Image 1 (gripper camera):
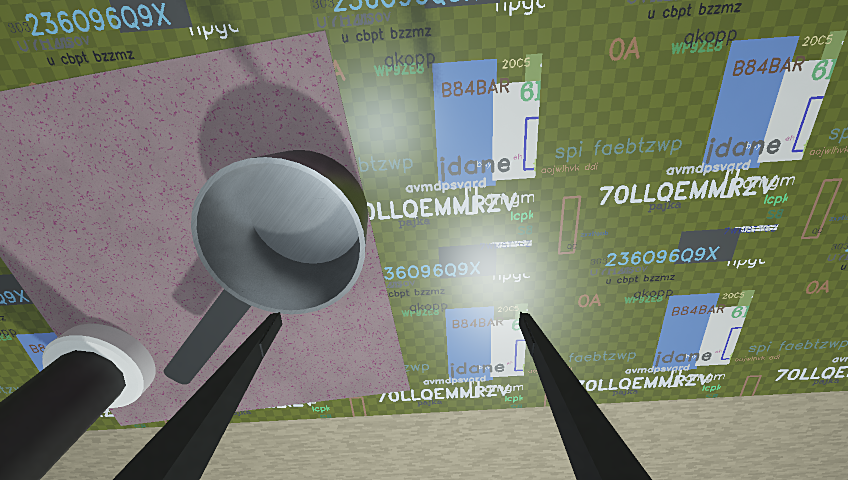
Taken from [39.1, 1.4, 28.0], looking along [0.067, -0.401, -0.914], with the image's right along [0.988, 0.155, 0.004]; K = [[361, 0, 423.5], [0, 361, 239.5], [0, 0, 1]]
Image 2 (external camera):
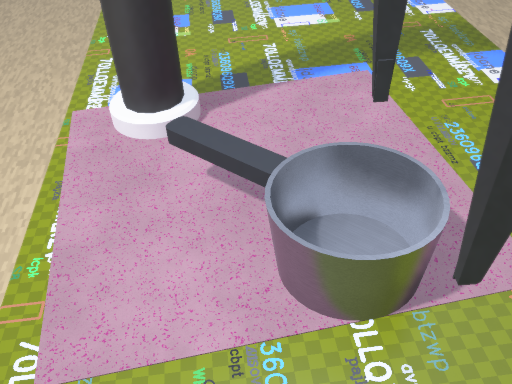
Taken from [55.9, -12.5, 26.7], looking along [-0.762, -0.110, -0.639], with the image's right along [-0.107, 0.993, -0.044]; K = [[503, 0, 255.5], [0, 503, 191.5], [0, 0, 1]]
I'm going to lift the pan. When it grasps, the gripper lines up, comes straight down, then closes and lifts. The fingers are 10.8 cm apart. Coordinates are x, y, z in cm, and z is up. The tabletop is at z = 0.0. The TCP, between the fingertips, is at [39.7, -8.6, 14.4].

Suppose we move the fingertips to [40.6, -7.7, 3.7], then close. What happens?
It's held firmly, and lifts cleanly.

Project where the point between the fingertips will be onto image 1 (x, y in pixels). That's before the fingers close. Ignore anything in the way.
[422, 219]

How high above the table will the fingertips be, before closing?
3.7 cm

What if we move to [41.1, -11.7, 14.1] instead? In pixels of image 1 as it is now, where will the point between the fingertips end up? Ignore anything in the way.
[421, 368]

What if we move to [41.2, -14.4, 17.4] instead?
[414, 469]
